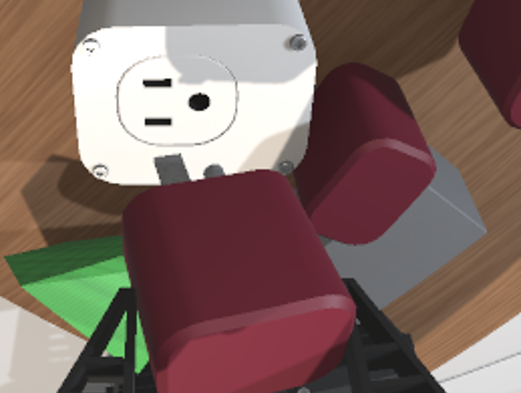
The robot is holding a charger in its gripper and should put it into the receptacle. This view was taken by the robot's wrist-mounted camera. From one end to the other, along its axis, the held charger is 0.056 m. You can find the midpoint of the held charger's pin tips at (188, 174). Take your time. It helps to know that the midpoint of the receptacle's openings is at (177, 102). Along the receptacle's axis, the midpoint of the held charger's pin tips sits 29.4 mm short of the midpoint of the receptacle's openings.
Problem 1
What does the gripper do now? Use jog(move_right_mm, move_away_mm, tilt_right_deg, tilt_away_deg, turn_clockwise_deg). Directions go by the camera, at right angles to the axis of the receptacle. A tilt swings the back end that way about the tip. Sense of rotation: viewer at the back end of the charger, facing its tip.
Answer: jog(-2.0, 0.1, -12, 0, 0)
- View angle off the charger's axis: 42.5°
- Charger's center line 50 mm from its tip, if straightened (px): (195, 347)
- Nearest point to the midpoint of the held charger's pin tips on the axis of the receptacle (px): (179, 175)
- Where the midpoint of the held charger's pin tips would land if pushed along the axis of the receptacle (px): (184, 101)
